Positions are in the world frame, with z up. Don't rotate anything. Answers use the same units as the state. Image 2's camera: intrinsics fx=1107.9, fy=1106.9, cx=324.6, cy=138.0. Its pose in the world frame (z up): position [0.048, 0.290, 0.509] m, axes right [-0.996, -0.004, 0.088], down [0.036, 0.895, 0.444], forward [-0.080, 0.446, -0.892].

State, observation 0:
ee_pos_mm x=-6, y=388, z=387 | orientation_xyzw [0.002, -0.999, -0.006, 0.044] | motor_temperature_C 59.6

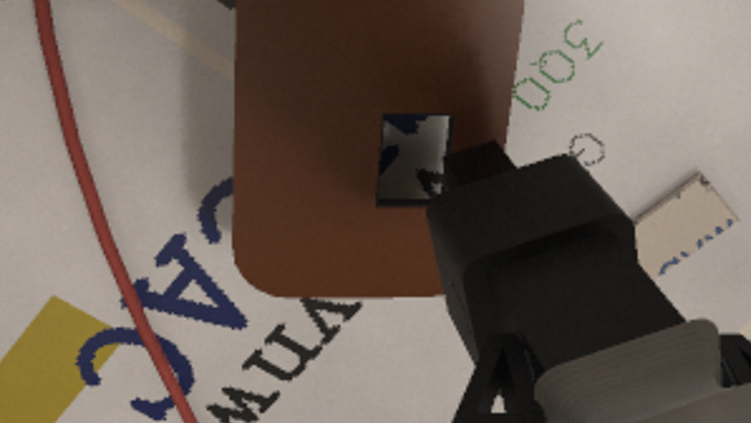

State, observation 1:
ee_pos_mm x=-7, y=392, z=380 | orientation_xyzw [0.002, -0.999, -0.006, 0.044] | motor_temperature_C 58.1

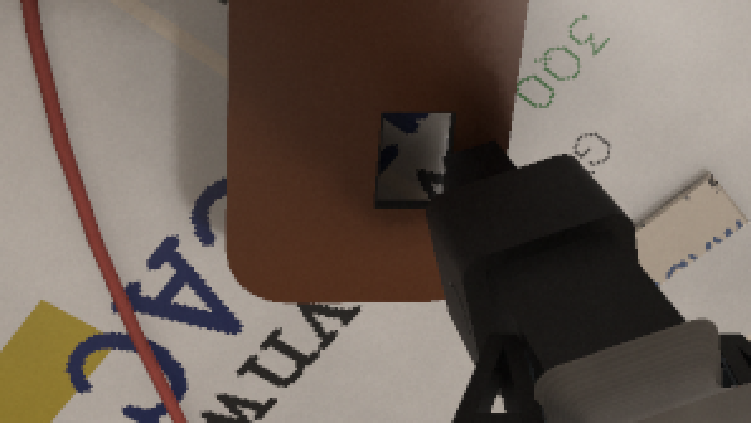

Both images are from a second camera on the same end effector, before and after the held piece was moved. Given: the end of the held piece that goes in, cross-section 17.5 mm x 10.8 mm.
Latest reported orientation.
[0.002, -0.999, -0.006, 0.044]
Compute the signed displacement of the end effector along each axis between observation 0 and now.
x=-1, y=4, z=-7
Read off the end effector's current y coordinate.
392 mm
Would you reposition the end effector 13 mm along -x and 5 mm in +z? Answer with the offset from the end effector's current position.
x=-13, y=0, z=5
